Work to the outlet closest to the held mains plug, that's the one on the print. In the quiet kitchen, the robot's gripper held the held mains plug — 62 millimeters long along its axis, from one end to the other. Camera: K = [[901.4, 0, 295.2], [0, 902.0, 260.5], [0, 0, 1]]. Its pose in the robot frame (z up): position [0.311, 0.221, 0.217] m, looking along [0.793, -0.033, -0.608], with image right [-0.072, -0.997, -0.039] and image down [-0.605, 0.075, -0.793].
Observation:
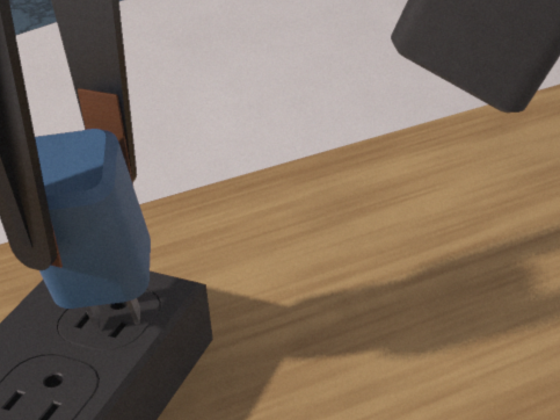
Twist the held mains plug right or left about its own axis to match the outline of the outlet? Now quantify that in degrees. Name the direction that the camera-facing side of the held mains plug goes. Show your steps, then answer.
Across its bottom, its midline runs from (97, 309) to (141, 303)
Matched to the outlet, that would run from (99, 301) to (138, 311)
So it's rolled about 26° right
Final answer: left, 26°
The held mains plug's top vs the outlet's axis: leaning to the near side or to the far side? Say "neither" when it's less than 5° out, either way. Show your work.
If it were straight, the held mains plug would be seen about 51° from end-on
It's seen about 42° from end-on
Its top leans 51 - 42 = 9° to the near side, so its bottom points to the far side
Final answer: near side
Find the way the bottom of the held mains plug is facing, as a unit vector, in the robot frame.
[0.19, -0.08, -0.98]
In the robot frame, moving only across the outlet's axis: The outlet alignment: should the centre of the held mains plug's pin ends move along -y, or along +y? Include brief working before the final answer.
Move right ≈ -3.5 mm, along [0.22, -0.98, 0.00]
Move to the far side ≈ 0.9 mm, along [0.98, 0.22, 0.00]
y: -3.5 × -0.98 + 0.9 × 0.22 = 3.6 mm
Final answer: +y
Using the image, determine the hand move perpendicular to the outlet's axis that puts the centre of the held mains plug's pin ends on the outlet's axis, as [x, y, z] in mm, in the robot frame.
[0.1, 3.6, 0.0]
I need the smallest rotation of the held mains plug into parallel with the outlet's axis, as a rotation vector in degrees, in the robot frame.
[5, 11, 0]
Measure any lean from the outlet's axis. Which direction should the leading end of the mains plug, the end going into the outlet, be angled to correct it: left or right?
left
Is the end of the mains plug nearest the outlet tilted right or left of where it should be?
right
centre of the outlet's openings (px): (109, 314)
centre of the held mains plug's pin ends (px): (119, 306)
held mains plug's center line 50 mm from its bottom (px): (73, 195)
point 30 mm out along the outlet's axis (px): (92, 239)
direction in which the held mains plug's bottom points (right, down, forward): [0.10, 0.65, 0.75]
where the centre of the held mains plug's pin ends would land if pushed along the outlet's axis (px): (120, 314)
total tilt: 12°
